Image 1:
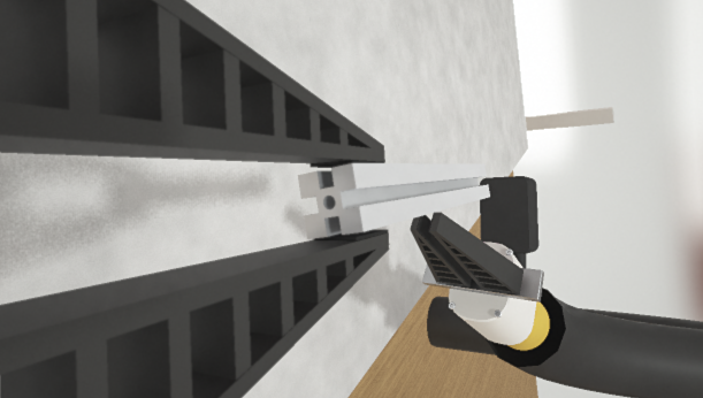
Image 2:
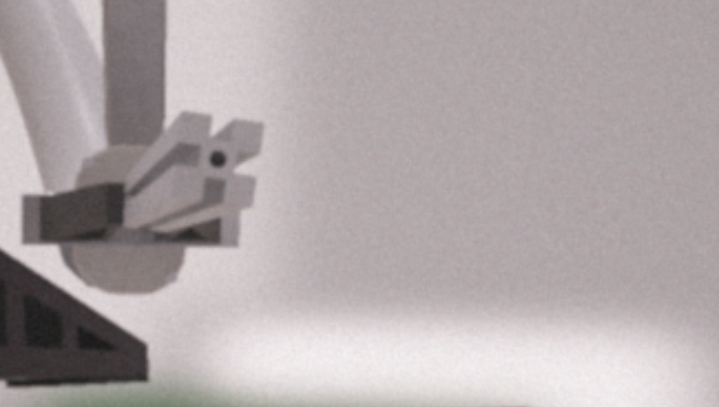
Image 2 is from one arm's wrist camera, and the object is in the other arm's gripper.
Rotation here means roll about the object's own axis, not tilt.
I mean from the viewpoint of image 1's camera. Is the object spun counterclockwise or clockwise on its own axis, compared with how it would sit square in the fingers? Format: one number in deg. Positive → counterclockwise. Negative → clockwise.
7
